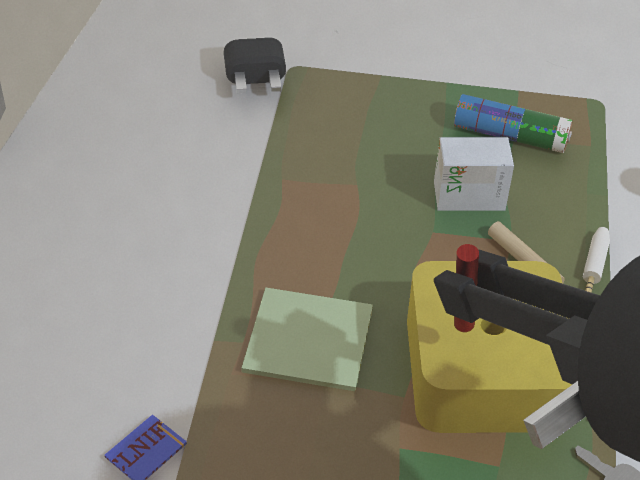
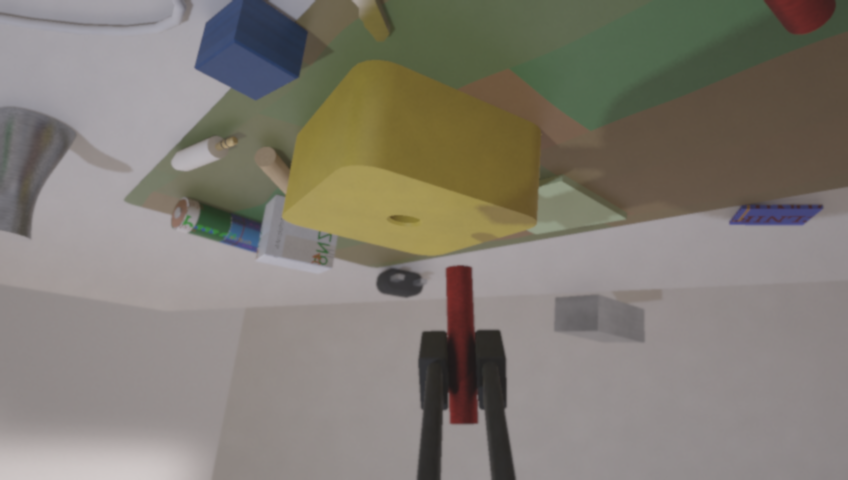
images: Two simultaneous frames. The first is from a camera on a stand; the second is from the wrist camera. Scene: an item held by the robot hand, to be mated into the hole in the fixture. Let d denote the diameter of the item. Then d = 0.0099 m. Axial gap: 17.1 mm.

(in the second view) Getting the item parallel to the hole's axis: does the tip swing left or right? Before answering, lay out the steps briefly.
Tip at (458, 268)
50 mm back along its center line: (463, 410)
If it were straight, that would be at (446, 409)
The difference has a component of 16.9 px right
At about 2.91 px/mm, that's 16.9 / 2.91 = 5.8 mm
Its back end leans asin(5.8 / 50) = 7° that way, so its tip points left
Answer: Right
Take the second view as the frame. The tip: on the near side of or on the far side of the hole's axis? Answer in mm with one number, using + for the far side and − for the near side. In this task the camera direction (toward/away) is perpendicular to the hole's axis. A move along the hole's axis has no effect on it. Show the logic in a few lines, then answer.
The second view: tip at (458, 268), hole at (404, 221)
The first view: tip at (464, 323), hole at (493, 324)
Let g be the gap along the axis, d the offset away from the second view's camera, and s the offset to the right in the second view
s ≈ 22.3 mm
In the second view it looks 15.0 mm out along the axis: 0.95 g + 0.3 d - 0.02 s = 15.0
In the first view it looks -13.3 mm across the axis (right is positive): -0.71 d - 0.7 s = -13.3
Solving: g = 17.3 mm, d = -3.3 mm
Answer: -3.3
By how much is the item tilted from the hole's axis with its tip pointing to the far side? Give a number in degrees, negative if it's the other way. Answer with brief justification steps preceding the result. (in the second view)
If it were straight, the item would be seen about 77° from end-on
It's seen about 77° from end-on
Its back end leans 77 - 77 = 0°
Answer: 0
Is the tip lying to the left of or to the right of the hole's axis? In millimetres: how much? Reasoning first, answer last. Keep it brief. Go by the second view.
Tip at (458, 268), hole at (404, 221)
Gap along the axis ≈ 17.1 mm
Pushed straight in, it lands at (462, 224)
Its miss has a component of 58.2 px right
Scale that way ≈ 2.6 px/mm
Offset = 58.2 / 2.6 = 22.4 mm
Answer: 22.4 mm right
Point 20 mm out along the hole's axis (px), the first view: (498, 297)
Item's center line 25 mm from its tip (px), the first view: (465, 292)
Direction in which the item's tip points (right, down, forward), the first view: [0.07, 0.63, 0.77]
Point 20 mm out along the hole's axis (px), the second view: (398, 271)
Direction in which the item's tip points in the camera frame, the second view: [-0.01, -0.96, 0.28]
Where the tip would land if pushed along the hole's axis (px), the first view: (460, 346)
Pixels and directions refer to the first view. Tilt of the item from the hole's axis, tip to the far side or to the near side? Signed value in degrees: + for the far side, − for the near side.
5
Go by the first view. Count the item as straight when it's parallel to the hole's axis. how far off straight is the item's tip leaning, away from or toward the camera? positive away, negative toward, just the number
+5°
